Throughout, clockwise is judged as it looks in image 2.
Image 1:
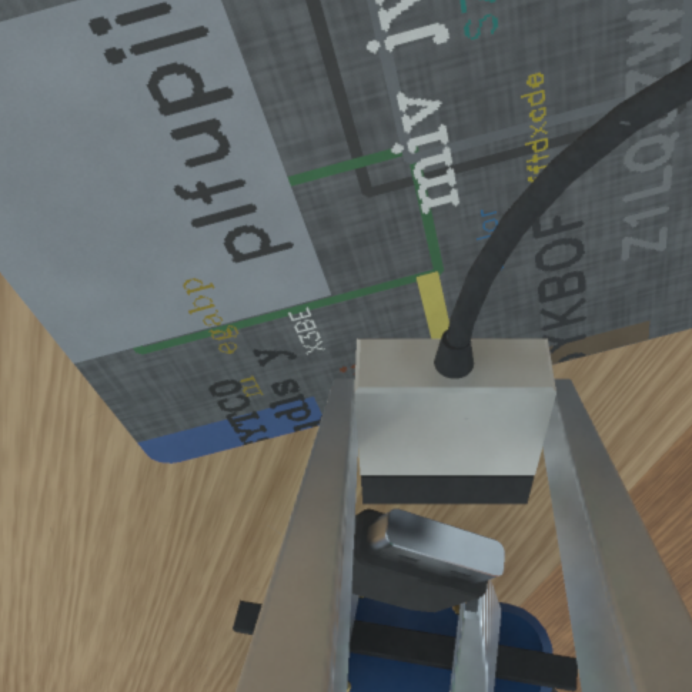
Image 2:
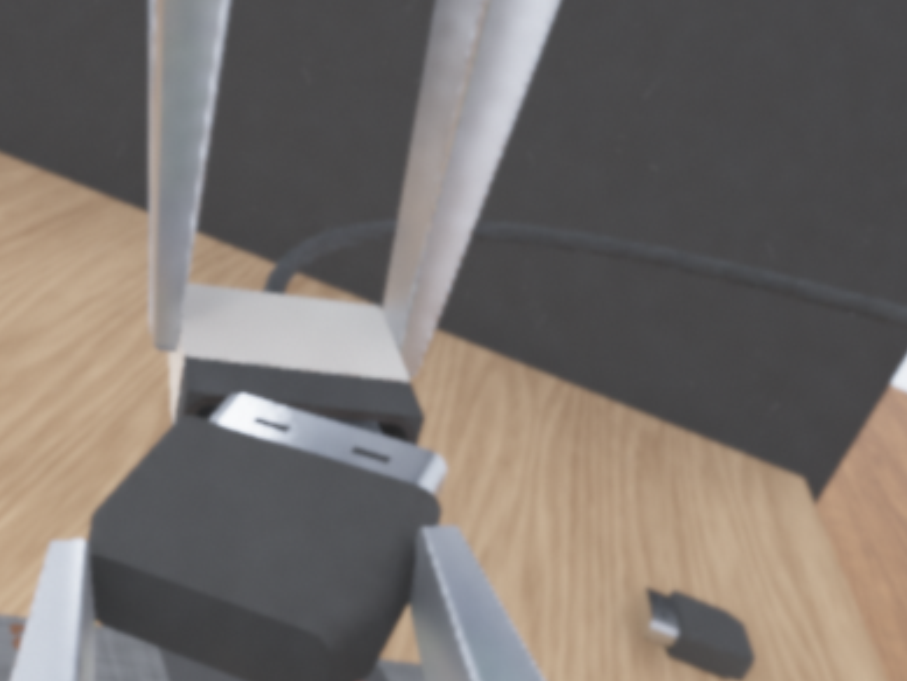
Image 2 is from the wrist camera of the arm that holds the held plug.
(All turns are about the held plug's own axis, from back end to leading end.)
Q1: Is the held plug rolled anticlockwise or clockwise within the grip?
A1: Clockwise

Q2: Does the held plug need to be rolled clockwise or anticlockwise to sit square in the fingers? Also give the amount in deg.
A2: 2.5° anticlockwise
